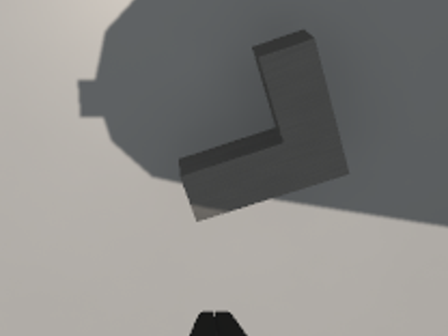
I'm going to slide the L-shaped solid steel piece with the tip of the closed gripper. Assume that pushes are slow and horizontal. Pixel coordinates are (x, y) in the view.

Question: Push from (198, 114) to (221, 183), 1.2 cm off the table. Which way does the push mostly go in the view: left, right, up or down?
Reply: down

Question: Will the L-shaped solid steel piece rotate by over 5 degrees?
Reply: Yes.
